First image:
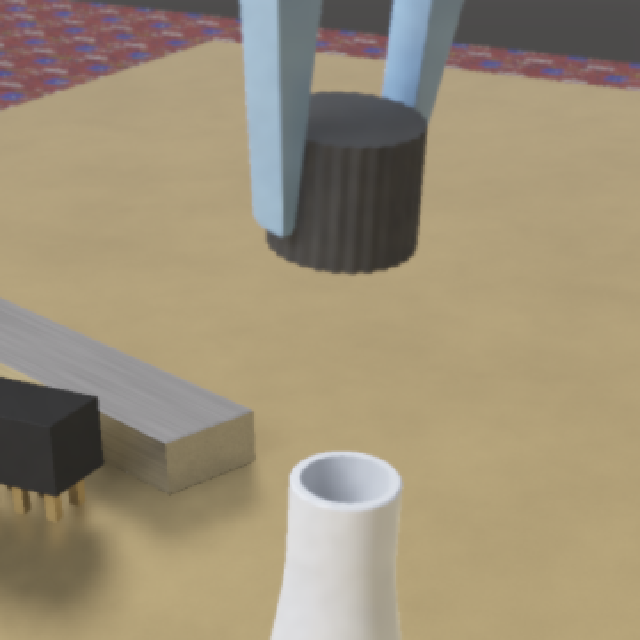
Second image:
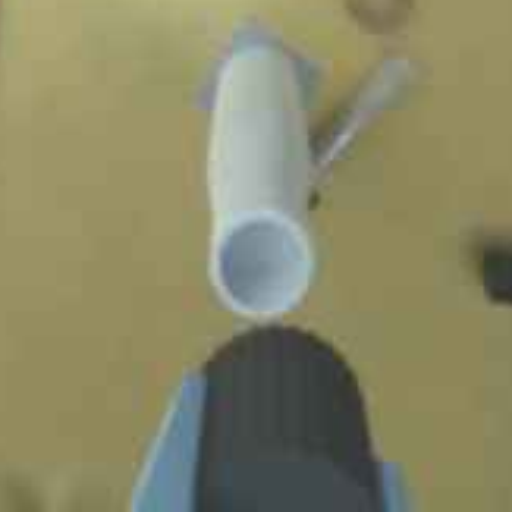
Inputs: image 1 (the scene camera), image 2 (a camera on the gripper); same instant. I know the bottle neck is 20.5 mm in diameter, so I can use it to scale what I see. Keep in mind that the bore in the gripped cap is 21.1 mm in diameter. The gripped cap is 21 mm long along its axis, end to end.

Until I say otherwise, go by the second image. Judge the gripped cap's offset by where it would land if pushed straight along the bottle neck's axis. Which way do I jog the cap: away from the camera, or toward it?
away
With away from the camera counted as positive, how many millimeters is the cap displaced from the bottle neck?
-3.6 mm
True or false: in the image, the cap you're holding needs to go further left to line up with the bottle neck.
True
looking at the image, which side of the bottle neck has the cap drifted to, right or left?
right
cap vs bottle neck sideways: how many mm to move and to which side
1.4 mm, left
